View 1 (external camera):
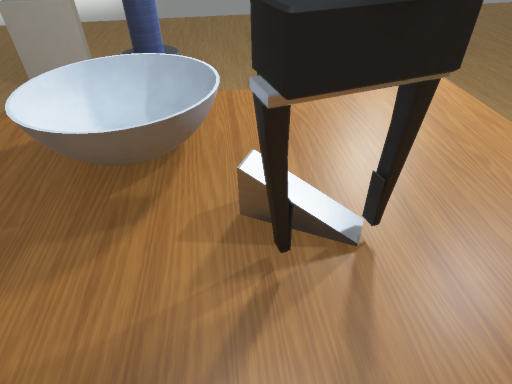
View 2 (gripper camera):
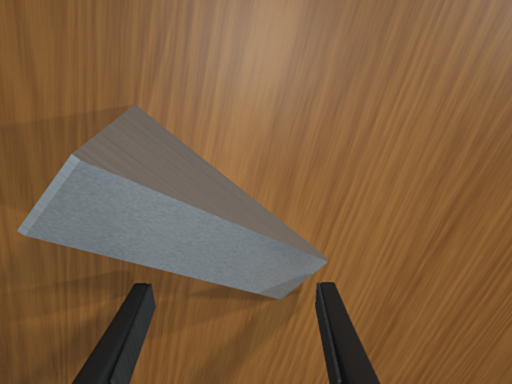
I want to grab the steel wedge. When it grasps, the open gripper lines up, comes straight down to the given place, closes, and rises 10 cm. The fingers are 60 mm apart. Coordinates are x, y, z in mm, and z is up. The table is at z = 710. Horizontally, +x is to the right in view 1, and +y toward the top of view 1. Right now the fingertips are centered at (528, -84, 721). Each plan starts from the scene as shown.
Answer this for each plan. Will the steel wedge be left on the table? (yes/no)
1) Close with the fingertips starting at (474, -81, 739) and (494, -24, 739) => no
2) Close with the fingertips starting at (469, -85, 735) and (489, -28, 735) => no
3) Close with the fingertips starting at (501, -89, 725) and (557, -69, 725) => yes
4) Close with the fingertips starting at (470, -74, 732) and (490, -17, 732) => no
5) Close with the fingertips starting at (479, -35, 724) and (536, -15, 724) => yes
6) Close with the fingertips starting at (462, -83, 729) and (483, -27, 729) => no
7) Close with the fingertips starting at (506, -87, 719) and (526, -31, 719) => no
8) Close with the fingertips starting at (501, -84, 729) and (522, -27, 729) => no
